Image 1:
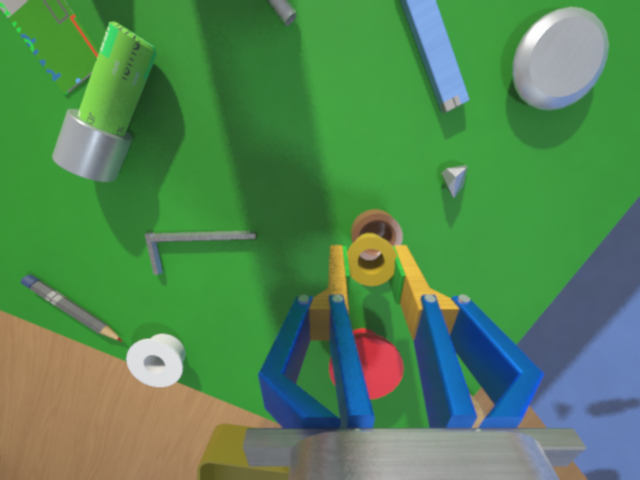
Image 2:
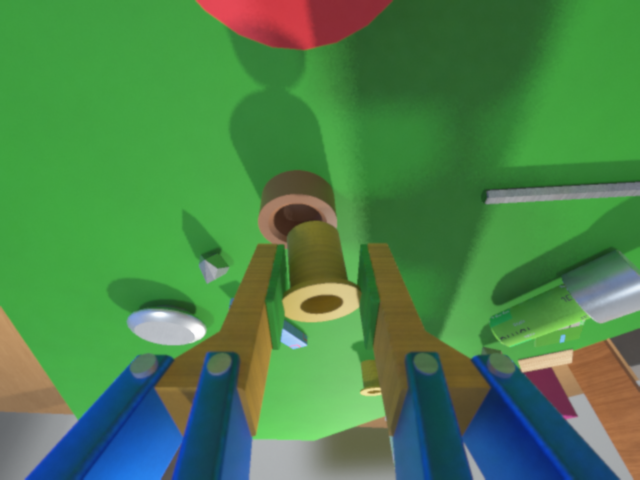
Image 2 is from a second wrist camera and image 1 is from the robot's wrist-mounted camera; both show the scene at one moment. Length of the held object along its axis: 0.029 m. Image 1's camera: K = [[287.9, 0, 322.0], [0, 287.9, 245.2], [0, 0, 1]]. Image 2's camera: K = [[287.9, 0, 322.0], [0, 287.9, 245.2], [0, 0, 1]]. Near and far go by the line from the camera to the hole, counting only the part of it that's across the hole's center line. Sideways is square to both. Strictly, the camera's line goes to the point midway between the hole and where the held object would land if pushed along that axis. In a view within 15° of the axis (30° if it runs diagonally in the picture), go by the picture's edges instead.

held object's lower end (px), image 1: (369, 249)
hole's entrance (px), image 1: (377, 238)
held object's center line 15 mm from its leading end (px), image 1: (370, 255)
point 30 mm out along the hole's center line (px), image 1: (384, 251)
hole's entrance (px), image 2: (297, 225)
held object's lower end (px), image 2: (313, 238)
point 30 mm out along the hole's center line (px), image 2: (296, 282)
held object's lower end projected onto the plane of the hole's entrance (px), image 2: (312, 218)
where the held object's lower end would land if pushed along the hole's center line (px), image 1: (367, 243)
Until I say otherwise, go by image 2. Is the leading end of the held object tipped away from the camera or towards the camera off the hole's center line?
towards
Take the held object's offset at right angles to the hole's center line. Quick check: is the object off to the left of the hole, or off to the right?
It's off to the right.
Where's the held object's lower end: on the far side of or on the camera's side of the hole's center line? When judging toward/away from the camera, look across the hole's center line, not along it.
camera's side
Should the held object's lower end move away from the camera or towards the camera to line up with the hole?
away
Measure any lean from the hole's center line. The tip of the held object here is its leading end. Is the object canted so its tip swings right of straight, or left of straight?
Left
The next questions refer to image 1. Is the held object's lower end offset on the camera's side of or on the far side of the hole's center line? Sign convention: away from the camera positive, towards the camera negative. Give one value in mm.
1
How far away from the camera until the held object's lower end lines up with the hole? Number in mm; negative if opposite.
-1
